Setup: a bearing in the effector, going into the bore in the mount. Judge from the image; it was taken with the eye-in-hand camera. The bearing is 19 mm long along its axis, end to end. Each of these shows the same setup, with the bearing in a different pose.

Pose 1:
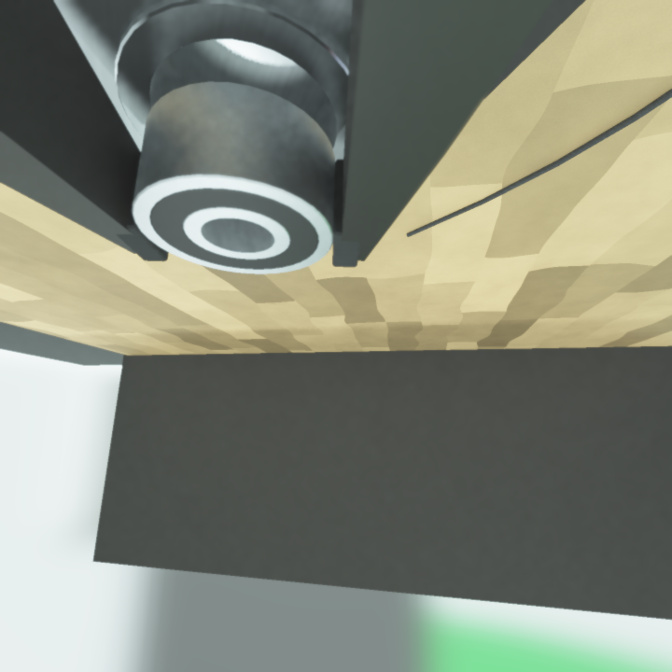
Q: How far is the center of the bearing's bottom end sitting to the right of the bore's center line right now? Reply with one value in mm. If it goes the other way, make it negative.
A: 0
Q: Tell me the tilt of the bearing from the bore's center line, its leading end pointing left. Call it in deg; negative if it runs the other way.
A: 0.0
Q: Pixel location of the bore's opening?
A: (248, 127)
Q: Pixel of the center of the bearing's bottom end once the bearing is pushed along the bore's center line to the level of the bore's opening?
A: (248, 127)
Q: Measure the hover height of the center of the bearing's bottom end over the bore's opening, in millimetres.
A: 9

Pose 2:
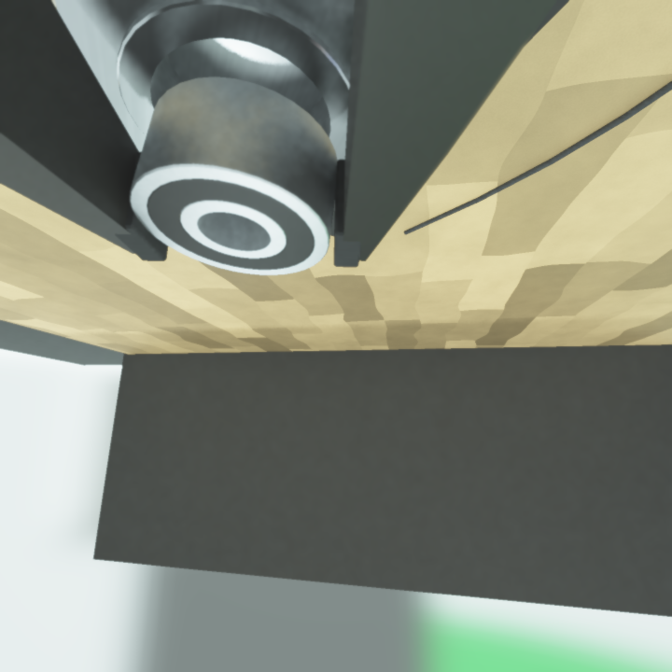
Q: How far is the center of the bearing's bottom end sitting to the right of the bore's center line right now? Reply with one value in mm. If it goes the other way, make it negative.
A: 2
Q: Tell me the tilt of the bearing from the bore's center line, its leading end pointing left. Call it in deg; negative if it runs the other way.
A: -5.2
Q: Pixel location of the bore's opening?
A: (245, 123)
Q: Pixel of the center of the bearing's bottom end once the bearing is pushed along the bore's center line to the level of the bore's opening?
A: (252, 116)
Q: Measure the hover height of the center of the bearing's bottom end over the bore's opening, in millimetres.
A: 12

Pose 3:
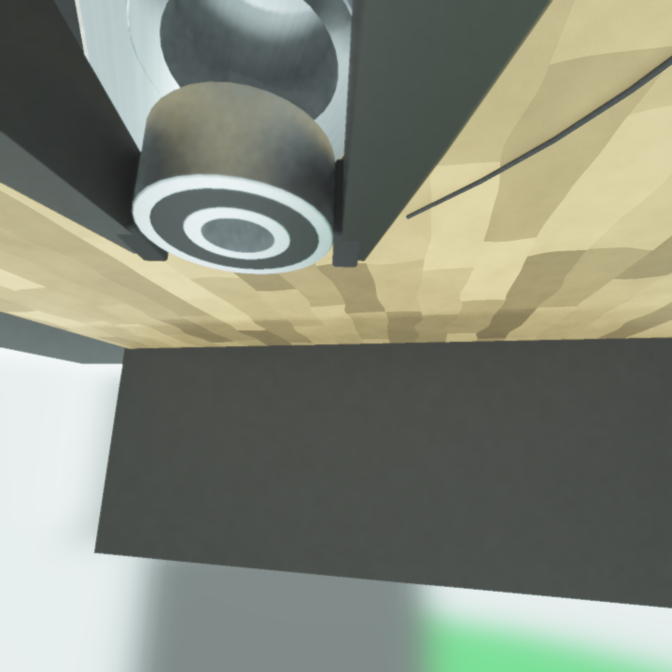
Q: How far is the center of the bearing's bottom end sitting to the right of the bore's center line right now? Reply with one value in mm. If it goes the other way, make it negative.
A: 0
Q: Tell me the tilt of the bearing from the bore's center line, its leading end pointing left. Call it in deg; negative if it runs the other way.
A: 0.0
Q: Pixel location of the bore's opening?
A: (253, 69)
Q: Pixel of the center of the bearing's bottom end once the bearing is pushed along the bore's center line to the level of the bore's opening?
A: (253, 69)
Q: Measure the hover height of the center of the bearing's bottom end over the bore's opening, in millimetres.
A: 26

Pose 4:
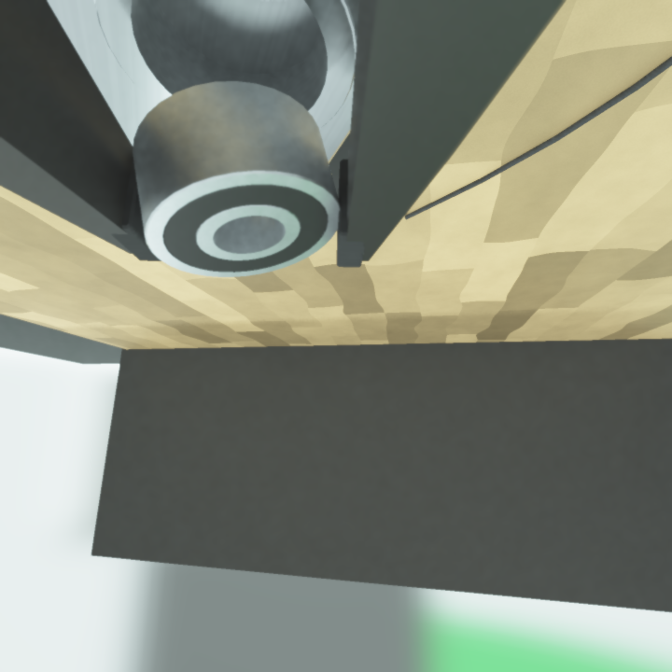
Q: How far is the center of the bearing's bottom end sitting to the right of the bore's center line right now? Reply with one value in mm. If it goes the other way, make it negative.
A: 2
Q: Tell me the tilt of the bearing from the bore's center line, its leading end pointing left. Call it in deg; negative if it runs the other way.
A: 14.3
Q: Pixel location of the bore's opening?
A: (235, 59)
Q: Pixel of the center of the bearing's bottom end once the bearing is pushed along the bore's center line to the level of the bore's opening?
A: (241, 84)
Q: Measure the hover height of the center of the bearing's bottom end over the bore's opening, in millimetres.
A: 22

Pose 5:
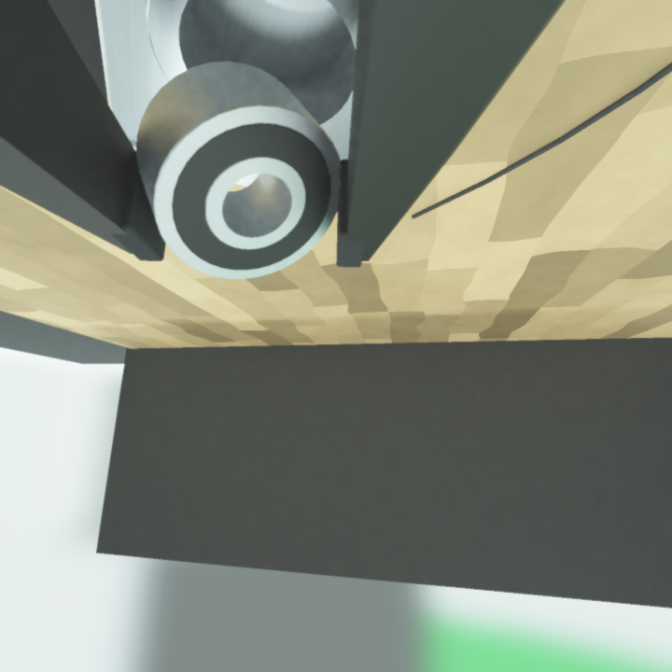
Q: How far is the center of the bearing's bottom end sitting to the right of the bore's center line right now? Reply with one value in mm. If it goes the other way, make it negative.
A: -7
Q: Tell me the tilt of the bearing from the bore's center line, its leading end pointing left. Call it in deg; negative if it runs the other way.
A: 20.7
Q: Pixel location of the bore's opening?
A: (271, 68)
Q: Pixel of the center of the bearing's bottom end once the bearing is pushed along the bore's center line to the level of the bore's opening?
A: (239, 83)
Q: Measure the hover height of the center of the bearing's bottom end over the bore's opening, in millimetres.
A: 23

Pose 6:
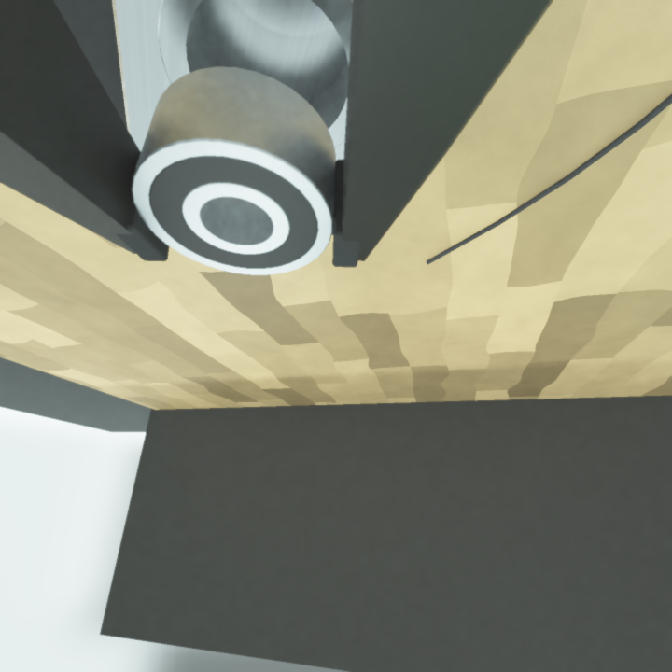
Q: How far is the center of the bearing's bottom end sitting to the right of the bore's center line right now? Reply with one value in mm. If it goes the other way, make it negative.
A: -2
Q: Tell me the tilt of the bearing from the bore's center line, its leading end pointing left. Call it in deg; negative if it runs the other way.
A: 0.0
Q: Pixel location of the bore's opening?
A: (270, 78)
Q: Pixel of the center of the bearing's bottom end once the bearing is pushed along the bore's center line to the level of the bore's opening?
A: (261, 80)
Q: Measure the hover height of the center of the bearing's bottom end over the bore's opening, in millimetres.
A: 29
